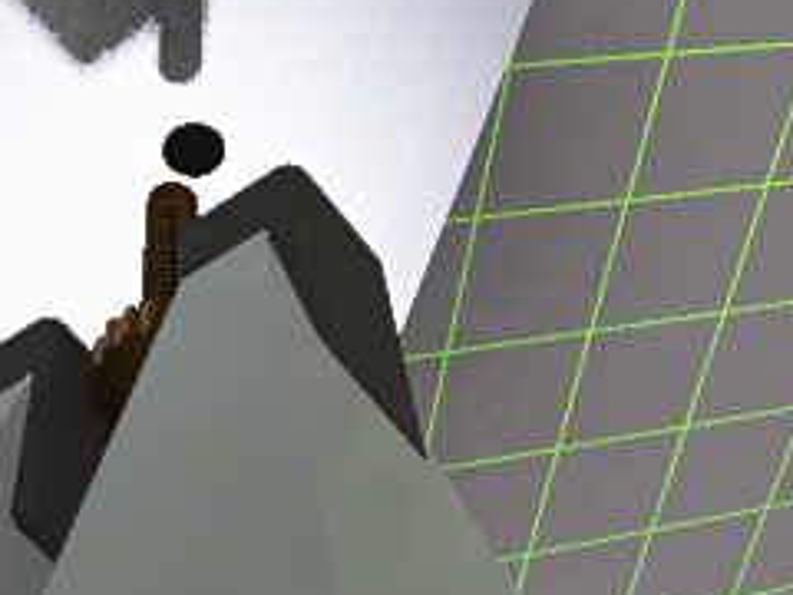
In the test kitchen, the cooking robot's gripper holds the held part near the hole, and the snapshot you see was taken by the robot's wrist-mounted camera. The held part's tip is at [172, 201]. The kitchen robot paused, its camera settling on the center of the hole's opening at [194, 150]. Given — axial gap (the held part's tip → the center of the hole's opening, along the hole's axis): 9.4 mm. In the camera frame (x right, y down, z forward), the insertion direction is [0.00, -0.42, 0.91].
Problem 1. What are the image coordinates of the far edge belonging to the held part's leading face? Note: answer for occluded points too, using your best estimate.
[171, 224]
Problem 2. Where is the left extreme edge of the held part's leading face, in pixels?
[145, 201]
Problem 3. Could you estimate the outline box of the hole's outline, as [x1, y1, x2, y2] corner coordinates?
[161, 121, 226, 178]
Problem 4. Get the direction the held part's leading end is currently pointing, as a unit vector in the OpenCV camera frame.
[0.00, -0.42, 0.91]
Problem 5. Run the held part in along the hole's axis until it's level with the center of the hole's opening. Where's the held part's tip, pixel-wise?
[173, 138]
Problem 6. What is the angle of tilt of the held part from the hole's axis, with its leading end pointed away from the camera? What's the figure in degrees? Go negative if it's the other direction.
0
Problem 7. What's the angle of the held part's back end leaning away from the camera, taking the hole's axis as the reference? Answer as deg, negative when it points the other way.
0
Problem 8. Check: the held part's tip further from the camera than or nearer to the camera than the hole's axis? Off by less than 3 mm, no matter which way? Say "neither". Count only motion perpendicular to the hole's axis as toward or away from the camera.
neither
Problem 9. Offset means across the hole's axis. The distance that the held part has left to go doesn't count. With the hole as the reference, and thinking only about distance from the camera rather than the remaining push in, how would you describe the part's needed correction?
Further from the camera
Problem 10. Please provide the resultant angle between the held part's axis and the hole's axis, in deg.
0°
